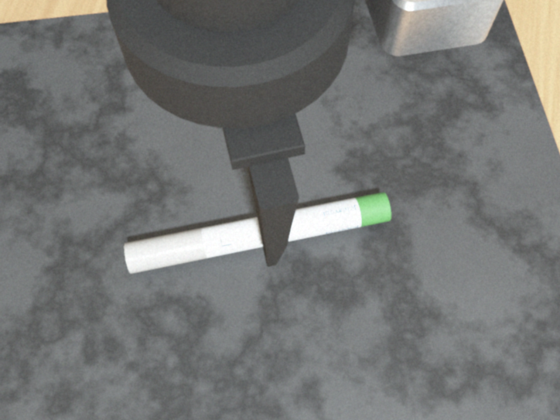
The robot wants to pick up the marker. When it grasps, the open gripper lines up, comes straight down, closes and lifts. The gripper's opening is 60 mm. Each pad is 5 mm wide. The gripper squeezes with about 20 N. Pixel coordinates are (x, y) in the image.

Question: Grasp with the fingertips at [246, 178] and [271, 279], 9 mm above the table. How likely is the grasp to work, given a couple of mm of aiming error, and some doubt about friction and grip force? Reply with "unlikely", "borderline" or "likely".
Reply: borderline
